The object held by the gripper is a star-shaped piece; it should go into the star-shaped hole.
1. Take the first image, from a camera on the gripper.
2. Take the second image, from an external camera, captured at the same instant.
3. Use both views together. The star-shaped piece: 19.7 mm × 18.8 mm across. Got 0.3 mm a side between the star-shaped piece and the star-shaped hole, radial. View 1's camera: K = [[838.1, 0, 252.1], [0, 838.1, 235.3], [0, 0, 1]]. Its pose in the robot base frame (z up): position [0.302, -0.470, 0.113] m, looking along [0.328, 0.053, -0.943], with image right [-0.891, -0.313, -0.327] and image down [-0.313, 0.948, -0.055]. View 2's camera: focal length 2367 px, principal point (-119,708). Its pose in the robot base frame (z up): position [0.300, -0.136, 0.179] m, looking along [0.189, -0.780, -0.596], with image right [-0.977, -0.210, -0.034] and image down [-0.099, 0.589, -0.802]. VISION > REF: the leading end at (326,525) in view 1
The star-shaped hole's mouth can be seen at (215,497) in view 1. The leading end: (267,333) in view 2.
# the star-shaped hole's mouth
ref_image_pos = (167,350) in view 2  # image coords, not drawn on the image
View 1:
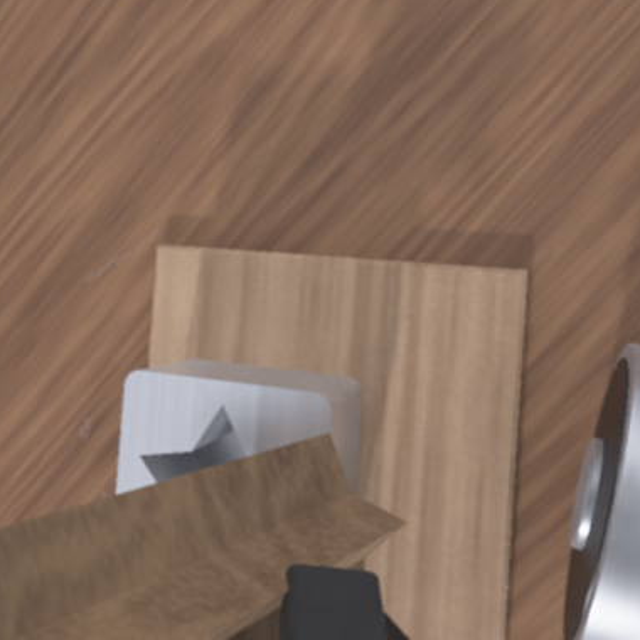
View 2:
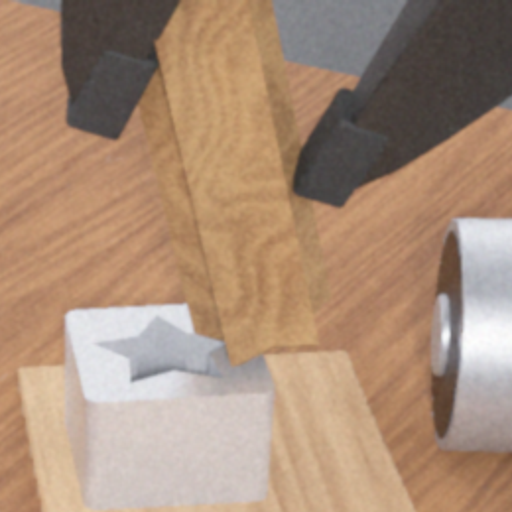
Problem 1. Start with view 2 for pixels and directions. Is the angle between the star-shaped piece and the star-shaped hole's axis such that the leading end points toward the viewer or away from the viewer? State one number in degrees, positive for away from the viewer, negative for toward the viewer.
4
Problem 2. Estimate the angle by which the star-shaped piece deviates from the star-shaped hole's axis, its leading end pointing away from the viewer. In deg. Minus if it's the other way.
4
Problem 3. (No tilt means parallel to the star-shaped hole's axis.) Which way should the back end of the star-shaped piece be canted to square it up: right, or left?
It should be canted right.
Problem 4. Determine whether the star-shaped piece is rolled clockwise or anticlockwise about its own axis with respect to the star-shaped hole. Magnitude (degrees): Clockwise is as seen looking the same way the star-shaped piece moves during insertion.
2° clockwise
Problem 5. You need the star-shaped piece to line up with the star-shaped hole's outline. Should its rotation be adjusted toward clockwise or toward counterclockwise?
It should be adjusted toward counterclockwise.
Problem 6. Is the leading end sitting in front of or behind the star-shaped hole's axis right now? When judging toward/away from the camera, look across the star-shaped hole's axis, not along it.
Behind
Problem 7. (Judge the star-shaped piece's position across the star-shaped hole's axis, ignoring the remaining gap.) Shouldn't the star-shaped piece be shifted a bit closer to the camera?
Yes
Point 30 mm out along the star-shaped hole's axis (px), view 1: (84,582)
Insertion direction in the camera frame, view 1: [0.33, 0.06, 0.94]
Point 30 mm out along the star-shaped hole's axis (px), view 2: (176,149)
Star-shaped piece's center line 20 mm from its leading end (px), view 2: (239,208)
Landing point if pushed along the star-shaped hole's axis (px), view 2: (266,346)
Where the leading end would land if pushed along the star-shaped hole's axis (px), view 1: (330,520)
